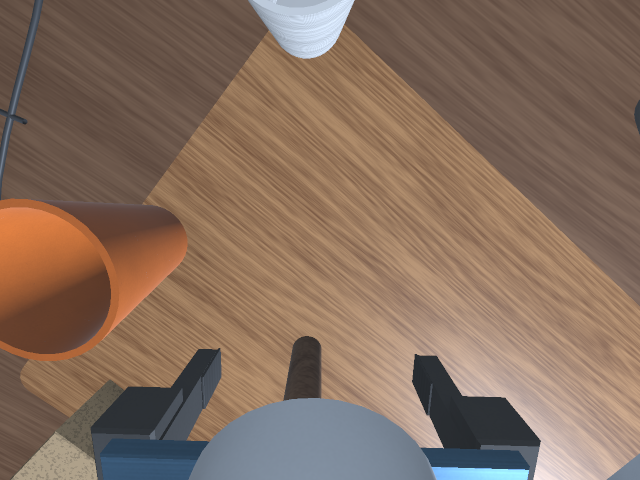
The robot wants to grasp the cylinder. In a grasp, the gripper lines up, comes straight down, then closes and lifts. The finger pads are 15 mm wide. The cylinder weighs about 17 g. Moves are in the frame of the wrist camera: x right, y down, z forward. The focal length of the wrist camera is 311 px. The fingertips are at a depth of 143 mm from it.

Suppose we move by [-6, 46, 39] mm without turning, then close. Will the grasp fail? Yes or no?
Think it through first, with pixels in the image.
Open fingertips: [231, 414] and [382, 418]
Their height above the table: 65 mm
Way in: clear.
The fingers overlap it by 5 mm from their tips.
Width at the pads: 22 mm
Once gripped, the pads press on it head-on.
Weight: about 17 g
Center of mass: [304, 377], 4 mm horizontally from the middle of where it's gripped
The pads can hold that.
Answer: No
